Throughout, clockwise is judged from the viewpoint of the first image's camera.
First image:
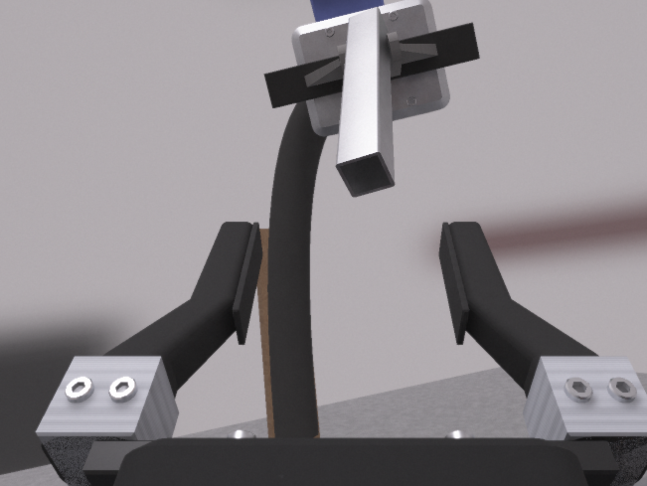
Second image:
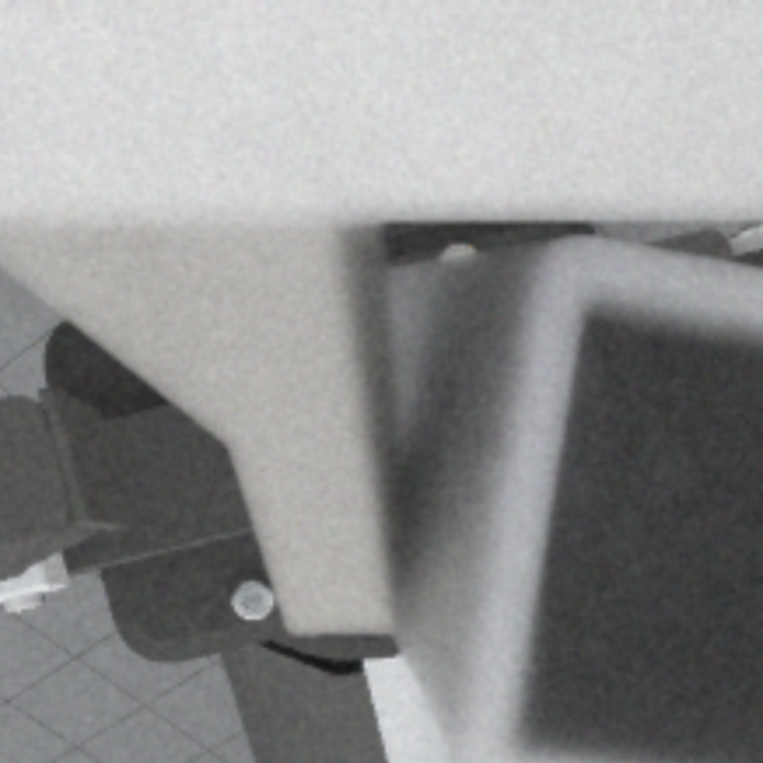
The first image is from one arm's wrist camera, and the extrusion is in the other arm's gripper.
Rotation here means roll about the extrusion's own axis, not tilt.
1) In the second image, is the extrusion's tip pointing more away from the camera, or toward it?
Away

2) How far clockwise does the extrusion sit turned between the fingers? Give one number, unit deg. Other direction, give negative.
-10.1

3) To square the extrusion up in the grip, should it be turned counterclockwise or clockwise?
Clockwise
